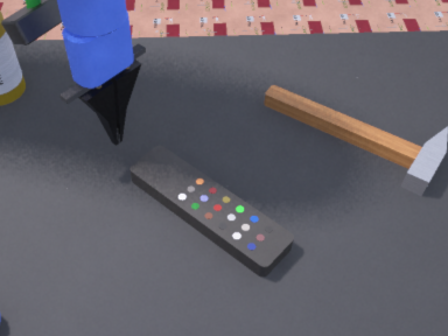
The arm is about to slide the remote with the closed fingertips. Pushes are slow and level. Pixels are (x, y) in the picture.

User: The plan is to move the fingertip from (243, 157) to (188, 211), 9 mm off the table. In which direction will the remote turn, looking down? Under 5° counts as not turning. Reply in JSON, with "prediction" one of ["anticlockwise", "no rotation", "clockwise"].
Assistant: {"prediction": "anticlockwise"}
